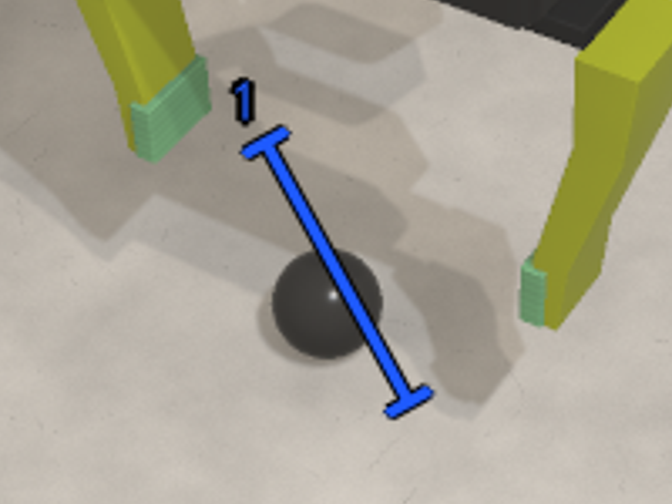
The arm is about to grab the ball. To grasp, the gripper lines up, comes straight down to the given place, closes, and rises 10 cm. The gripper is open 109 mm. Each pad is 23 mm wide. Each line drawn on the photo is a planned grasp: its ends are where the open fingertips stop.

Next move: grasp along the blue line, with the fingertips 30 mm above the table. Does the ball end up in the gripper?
No.
